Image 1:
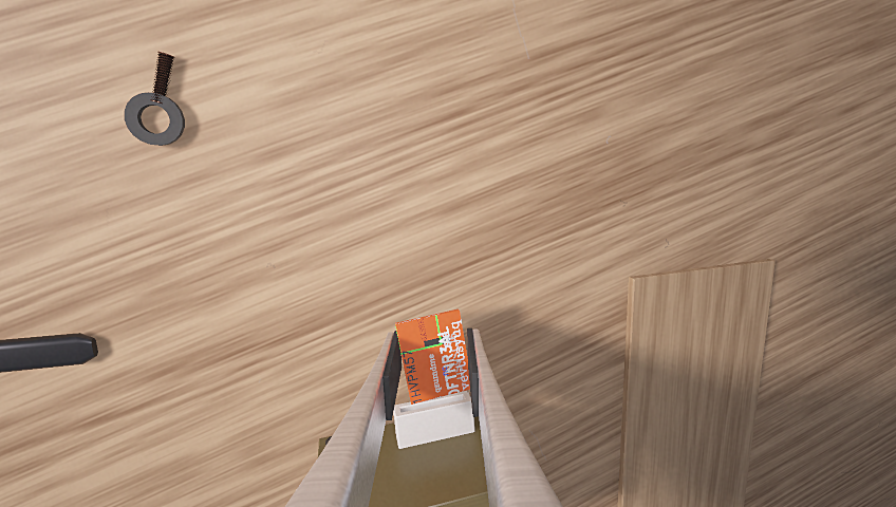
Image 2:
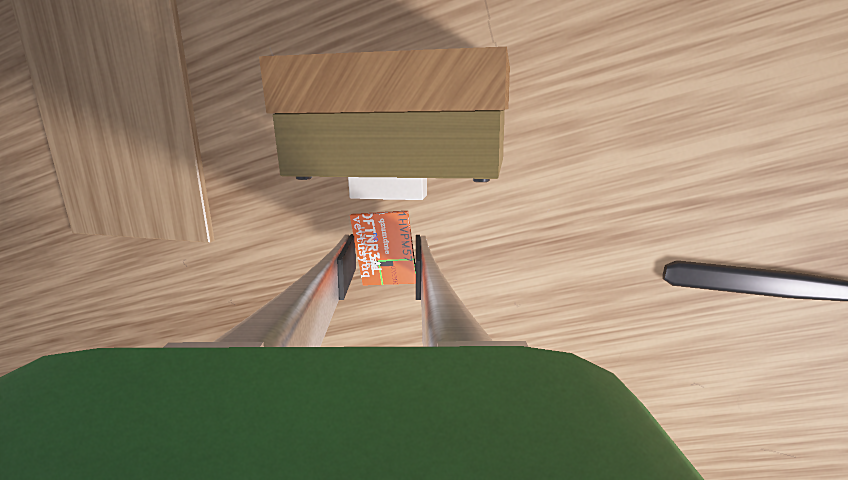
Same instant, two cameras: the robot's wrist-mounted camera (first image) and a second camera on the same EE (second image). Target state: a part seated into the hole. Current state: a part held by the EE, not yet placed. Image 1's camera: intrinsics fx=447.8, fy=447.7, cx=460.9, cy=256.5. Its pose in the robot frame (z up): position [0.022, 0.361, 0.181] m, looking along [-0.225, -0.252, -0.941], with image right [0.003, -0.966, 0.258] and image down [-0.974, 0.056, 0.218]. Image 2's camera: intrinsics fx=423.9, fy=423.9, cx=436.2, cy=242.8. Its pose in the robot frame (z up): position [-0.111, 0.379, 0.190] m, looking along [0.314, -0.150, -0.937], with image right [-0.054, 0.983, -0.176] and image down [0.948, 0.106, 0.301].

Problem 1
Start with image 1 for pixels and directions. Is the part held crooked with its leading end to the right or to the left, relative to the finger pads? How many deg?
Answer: 8 deg right
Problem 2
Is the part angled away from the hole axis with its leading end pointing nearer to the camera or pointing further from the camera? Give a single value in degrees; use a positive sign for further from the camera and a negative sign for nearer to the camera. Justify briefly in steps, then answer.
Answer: Leading end at (441, 395)
30 mm back along its center line: (428, 321)
If it were straight, that would be at (435, 322)
The difference has a component of 1.8 px further from the camera
At about 1.03 px/mm, that's 1.8 / 1.03 = 1.7 mm
Its back end leans asin(1.7 / 30) = 3° that way, so its leading end points nearer to the camera
=> -3
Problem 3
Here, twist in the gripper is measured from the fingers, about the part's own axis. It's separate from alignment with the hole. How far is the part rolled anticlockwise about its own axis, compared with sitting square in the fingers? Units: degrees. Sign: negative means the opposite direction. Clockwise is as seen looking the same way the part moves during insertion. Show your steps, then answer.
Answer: Across its leading end, its midline runs from (410, 403) to (472, 387)
Square in the fingers, that would run from (410, 400) to (473, 390)
So it's rolled about 11° anticlockwise
=> 11
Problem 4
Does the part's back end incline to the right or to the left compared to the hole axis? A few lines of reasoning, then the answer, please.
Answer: Leading end at (441, 395)
30 mm back along its center line: (428, 321)
If it were straight, that would be at (435, 322)
The difference has a component of 7.3 px to the left
At about 2.74 px/mm, that's 7.3 / 2.74 = 2.7 mm
Its back end leans asin(2.7 / 30) = 5° that way, so its leading end points to the right
=> Left
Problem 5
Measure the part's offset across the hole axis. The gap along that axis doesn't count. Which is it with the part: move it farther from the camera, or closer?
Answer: Move it farther from the camera, 4.3 mm.
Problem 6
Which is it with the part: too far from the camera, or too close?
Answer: Too close to the camera, 4.3 mm.
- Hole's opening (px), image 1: (432, 403)
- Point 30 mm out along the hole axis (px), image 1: (426, 332)
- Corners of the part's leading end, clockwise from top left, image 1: (410, 402), (471, 386), (472, 388), (411, 404)
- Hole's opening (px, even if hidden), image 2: (388, 197)
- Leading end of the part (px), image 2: (378, 212)
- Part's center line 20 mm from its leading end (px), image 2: (386, 258)
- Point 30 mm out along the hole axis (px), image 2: (392, 265)
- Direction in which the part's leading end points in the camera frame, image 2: [-0.10, -0.93, -0.36]
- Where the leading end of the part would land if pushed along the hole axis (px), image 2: (377, 199)
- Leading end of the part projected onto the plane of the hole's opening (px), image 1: (443, 408)
